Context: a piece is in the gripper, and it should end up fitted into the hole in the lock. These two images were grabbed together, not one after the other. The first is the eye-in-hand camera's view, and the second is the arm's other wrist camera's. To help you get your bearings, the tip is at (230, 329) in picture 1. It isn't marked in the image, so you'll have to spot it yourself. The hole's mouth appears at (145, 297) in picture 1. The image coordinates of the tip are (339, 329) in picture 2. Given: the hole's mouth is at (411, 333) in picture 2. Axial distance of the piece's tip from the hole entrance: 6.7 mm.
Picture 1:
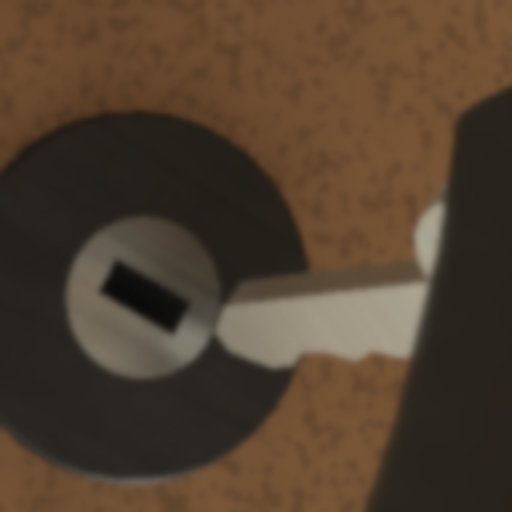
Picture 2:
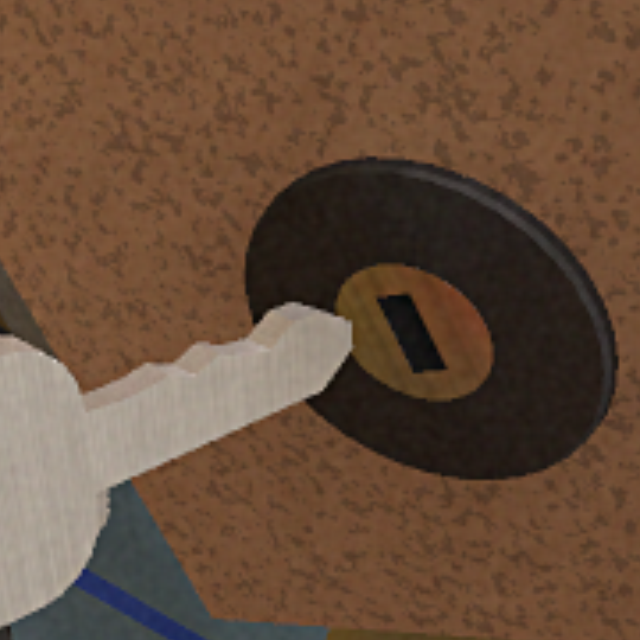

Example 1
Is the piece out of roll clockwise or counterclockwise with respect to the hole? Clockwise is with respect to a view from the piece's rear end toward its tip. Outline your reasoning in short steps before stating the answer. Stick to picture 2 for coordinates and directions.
Across its tip, its midline runs from (339, 317) to (340, 342)
Matched to the hole, that would run from (336, 316) to (343, 342)
So it's rolled about 17° clockwise
Answer: clockwise

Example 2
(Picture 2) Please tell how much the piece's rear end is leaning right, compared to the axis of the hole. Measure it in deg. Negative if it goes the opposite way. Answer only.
-21

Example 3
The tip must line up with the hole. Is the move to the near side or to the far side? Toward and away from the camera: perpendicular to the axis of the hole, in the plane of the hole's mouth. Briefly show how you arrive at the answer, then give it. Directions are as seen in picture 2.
Picture 2: tip at (339, 329), hole at (411, 333)
Picture 1: tip at (230, 329), hole at (145, 297)
Let g be the gap along the axis, d the offset away from picture 2's camera, and s the offset to the right in picture 2
s ≈ -4.3 mm
In picture 2 it looks 2.9 mm out along the axis: 0.73 g + 0.68 d + 0.01 s = 2.9
In picture 1 it looks 2.3 mm across the axis (down is positive): -0.99 d + 0.12 s = 2.3
Solving: g = 6.7 mm, d = -2.8 mm
Answer: far side
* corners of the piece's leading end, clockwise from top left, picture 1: (231, 307), (246, 326), (229, 350), (214, 331)
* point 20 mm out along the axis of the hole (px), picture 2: (276, 492)
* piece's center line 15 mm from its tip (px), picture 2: (176, 402)
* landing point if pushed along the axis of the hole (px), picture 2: (383, 279)
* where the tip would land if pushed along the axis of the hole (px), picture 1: (197, 327)

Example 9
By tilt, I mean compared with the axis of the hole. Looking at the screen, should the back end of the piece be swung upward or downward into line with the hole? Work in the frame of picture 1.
downward

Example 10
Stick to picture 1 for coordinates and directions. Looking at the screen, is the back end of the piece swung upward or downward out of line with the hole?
upward

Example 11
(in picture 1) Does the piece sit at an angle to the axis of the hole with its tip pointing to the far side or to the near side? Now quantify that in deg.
20° to the near side

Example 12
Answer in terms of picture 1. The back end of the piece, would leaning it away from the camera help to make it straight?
No
